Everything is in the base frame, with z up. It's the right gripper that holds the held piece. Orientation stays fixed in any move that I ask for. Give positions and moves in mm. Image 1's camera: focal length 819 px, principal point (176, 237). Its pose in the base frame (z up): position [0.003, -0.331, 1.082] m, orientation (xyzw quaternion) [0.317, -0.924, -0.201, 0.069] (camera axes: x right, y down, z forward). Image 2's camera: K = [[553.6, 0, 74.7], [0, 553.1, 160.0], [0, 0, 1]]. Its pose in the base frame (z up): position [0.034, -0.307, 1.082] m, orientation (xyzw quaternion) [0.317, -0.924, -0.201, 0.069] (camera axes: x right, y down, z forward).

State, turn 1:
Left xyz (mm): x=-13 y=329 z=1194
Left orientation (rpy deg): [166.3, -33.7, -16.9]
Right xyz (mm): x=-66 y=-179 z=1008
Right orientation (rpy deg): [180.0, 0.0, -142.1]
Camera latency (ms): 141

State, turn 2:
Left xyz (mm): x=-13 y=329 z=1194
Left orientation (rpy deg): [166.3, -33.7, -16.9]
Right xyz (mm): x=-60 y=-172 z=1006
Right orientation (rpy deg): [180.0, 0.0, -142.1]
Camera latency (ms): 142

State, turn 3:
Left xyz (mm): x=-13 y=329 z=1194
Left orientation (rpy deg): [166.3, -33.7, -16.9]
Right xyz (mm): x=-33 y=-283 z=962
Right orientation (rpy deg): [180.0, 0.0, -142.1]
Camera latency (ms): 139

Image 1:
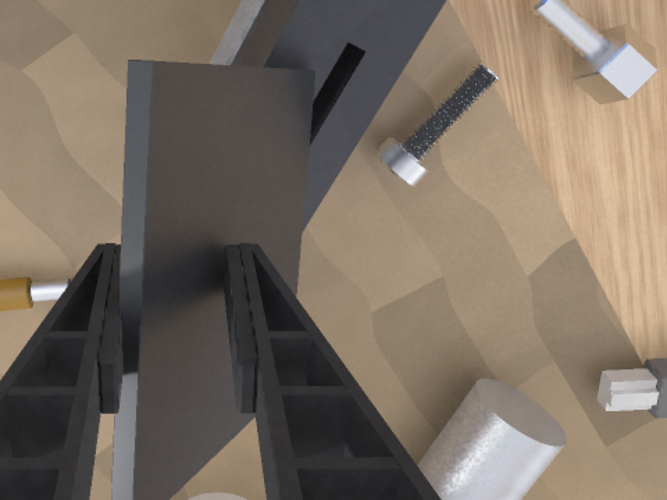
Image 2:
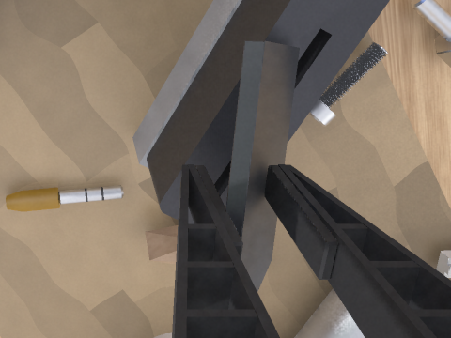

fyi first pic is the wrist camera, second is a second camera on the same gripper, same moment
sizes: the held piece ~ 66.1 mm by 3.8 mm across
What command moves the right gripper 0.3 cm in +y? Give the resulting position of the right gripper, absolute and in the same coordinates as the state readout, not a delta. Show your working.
Now at x=-33 y=-283 z=962
Move by x=0 y=3 z=0
x: -33 + 0 = -33
y: -283 + 3 = -280
z: 962 + 0 = 962
Answer: x=-33 y=-280 z=962

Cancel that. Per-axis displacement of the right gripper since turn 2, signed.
x=27 y=-111 z=-44
